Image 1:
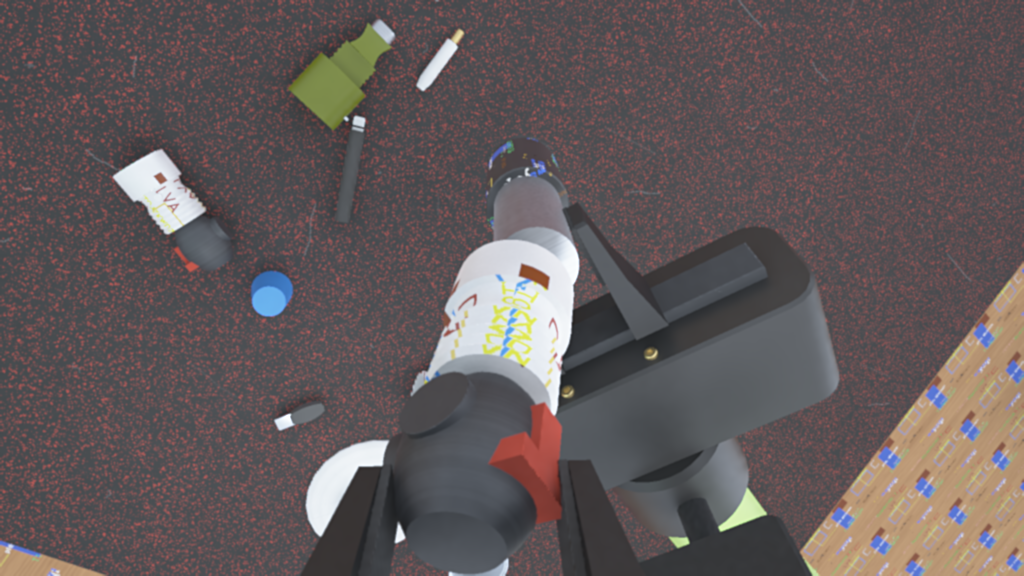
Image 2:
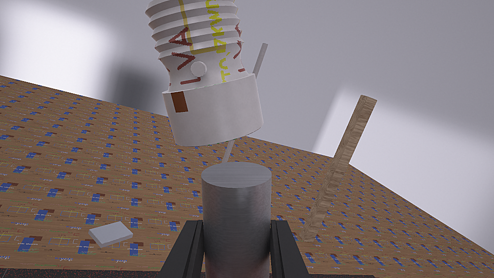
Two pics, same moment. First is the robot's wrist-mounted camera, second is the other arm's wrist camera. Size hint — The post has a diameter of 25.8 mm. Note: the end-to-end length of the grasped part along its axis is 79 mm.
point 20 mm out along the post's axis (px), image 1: (540, 298)
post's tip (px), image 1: (536, 267)
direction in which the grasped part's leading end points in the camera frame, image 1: [0.13, -0.54, 0.83]
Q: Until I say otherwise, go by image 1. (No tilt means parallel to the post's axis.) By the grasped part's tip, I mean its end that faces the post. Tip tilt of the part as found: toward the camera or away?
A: As found, the tip is tilted 5° toward the camera.
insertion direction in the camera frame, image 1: [-0.02, -0.45, 0.89]
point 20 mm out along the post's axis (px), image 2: (236, 119)
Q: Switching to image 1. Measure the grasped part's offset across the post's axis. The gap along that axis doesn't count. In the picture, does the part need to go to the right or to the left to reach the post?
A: It needs to go to the right.
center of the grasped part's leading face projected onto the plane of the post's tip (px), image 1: (513, 268)
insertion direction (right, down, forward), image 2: [0.00, 0.97, 0.25]
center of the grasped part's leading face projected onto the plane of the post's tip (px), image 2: (220, 170)
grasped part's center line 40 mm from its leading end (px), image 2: (193, 15)
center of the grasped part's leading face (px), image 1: (514, 290)
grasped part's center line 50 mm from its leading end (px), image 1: (484, 421)
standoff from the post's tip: 15 mm
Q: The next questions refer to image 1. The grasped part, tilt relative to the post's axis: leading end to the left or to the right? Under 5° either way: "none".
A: right
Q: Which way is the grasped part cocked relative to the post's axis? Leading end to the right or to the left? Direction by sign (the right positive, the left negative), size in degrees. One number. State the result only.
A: 10
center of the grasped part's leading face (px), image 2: (219, 131)
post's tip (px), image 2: (236, 173)
